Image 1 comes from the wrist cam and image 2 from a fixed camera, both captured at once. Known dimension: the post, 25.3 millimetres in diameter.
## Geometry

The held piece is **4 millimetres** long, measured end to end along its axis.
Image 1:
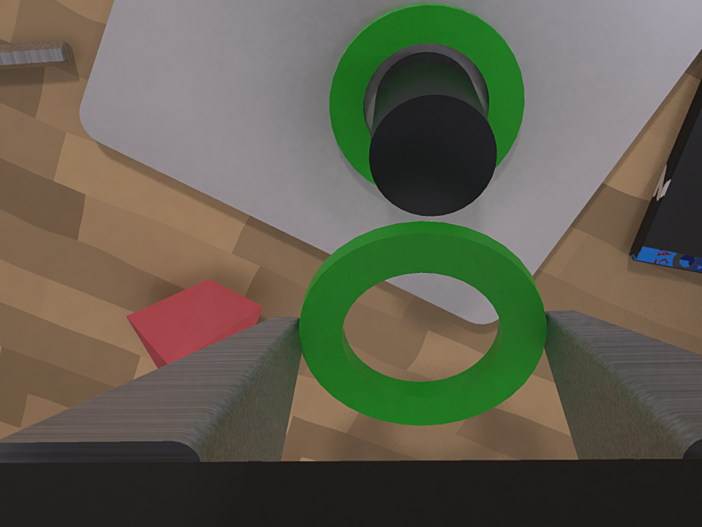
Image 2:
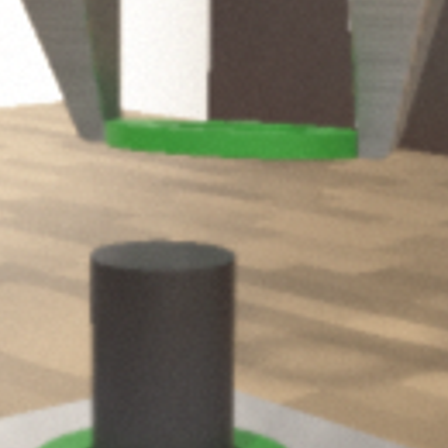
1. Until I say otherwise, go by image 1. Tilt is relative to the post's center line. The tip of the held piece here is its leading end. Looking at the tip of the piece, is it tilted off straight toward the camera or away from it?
Toward
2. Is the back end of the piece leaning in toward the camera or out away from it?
away
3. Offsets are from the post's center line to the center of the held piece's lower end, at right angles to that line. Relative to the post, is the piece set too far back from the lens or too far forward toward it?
Too far back from the lens, 29.7 mm.
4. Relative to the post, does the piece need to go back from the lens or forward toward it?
Forward toward the lens, 29.7 mm.
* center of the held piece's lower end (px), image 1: (420, 324)
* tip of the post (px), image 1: (432, 158)
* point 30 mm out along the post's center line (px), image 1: (440, 220)
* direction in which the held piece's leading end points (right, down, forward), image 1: [0.05, -0.54, 0.84]
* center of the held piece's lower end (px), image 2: (234, 151)
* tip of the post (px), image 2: (163, 254)
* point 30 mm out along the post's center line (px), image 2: (163, 78)
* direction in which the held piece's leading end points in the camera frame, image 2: [-0.05, 0.98, 0.20]
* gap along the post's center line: 14.0 mm
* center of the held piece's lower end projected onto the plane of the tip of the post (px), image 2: (233, 225)
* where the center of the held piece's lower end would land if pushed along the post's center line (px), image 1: (418, 289)
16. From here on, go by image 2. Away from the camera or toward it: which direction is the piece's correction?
Toward the camera.
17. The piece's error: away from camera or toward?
Away from the camera.
